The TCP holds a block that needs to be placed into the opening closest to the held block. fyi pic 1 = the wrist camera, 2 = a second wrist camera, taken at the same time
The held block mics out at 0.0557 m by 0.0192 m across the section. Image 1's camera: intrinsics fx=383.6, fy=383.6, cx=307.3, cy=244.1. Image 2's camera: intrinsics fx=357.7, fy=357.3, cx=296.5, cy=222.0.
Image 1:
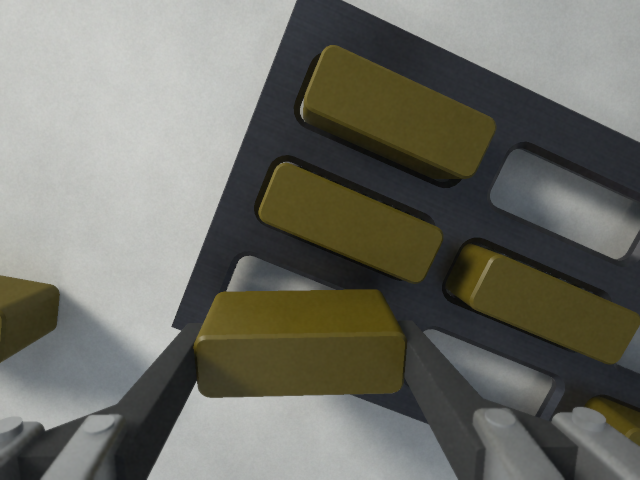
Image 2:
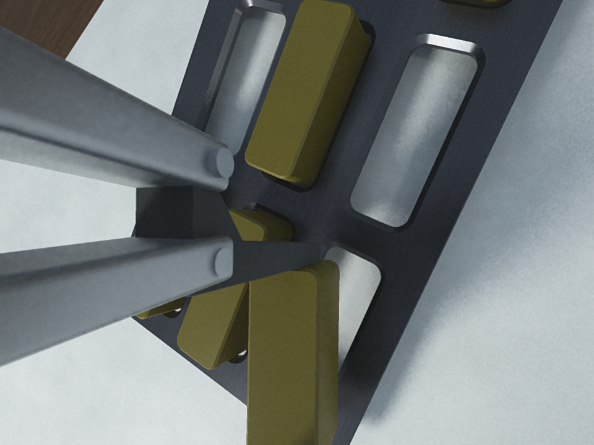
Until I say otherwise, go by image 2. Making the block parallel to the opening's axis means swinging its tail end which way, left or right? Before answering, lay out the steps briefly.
Leading end at (309, 343)
20 mm back along its center line: (291, 365)
If it were straight, that would be at (282, 364)
The difference has a component of 8.7 px right
At about 3.31 px/mm, that's 8.7 / 3.31 = 2.6 mm
Its tail end leans asin(2.6 / 20) = 7° that way, so its leading end points left
So: left
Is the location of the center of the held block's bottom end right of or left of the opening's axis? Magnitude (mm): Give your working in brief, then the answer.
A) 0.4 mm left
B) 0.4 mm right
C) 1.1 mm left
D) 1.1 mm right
Leading end at (309, 343), opening at (321, 330)
Gap along the axis ≈ 8.2 mm
Pushed straight in, it lands at (318, 336)
Its miss has a component of 3.1 px left
Scale that way ≈ 2.71 px/mm
Offset = 3.1 / 2.71 = 1.1 mm
So: C
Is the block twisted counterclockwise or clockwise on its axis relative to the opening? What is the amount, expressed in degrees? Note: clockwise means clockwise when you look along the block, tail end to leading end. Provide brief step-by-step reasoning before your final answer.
Across its leading end, its midline runs from (284, 340) to (336, 346)
Matched to the opening, that would run from (286, 330) to (334, 357)
So it's rolled about 23° counterclockwise
So: counterclockwise, 23 deg
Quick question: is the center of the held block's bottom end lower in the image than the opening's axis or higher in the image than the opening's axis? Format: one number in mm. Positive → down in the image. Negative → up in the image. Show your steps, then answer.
Leading end at (309, 343), opening at (321, 330)
Gap along the axis ≈ 8.2 mm
Pushed straight in, it lands at (318, 336)
Its miss has a component of 6.5 px down in the image
Scale that way ≈ 2.88 px/mm
Offset = 6.5 / 2.88 = 2.3 mm
So: 2.3
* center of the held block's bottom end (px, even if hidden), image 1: (299, 315)
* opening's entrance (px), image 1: (306, 310)
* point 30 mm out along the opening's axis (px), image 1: (308, 346)
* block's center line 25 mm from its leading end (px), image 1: (301, 359)
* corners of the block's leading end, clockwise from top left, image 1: (216, 292), (381, 290), (378, 337), (220, 340)
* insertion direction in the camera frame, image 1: [-0.03, -0.17, 0.99]
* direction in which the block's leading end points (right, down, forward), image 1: [-0.04, -0.30, 0.95]
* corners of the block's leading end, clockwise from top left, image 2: (286, 260), (337, 262), (335, 431), (283, 422)
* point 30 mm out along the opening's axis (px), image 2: (283, 359)
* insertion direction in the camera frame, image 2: [0.41, 0.02, 0.91]
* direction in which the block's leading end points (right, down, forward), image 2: [0.29, 0.02, 0.96]
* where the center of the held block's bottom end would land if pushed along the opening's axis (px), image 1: (299, 307)
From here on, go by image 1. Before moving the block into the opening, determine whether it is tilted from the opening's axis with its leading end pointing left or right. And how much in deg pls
0 deg
